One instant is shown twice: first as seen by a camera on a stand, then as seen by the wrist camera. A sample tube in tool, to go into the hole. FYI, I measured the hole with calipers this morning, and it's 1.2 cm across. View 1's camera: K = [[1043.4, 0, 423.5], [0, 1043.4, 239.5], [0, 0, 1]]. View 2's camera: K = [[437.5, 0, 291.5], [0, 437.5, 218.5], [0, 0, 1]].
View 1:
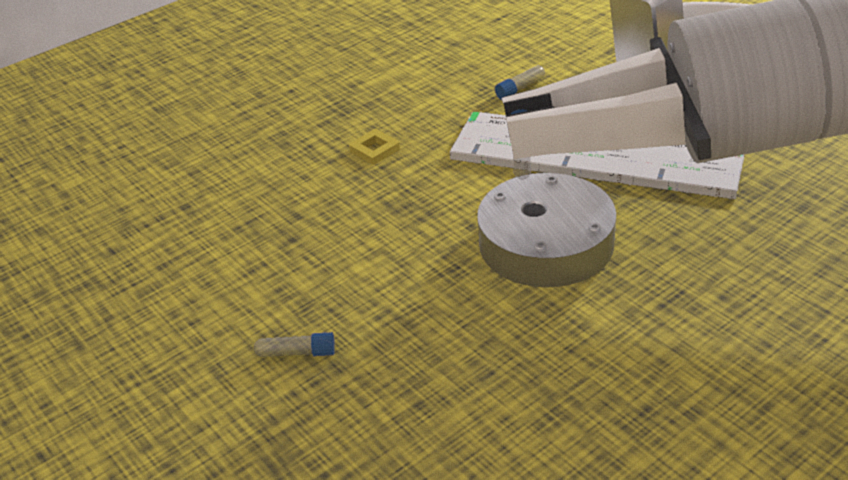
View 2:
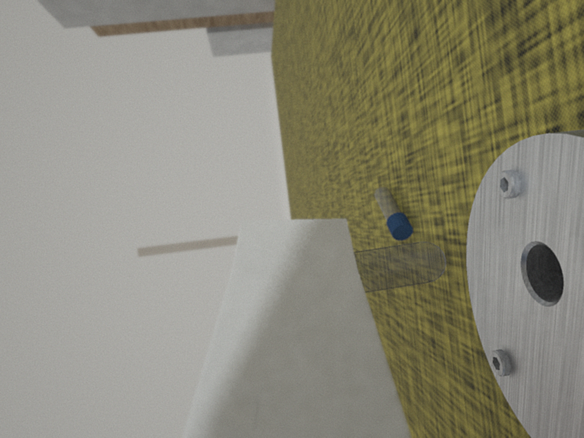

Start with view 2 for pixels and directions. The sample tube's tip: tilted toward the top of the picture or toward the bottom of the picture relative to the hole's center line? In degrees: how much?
up, 1°
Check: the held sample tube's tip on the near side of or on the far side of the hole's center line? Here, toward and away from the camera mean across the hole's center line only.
far side
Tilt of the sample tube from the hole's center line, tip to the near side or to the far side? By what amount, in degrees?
near side, 2°
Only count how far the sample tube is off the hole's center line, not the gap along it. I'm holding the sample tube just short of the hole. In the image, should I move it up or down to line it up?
down
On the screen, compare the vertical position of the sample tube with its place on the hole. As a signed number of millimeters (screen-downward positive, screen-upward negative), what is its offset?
-5.6 mm
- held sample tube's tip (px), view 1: (522, 177)
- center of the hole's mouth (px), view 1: (534, 209)
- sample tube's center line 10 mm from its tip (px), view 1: (521, 161)
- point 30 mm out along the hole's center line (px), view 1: (533, 161)
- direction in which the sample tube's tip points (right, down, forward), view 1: [0.08, 0.75, 0.66]
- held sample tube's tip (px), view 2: (443, 259)
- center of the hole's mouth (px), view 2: (540, 273)
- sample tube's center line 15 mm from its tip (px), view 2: (374, 269)
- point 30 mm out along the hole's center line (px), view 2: (400, 292)
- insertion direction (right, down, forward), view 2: [0.99, -0.12, 0.08]
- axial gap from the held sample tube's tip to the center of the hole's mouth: 18.9 mm
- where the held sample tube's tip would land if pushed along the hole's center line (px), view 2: (528, 247)
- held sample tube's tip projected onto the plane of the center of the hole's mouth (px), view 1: (522, 207)
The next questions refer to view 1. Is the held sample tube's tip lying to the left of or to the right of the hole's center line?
left
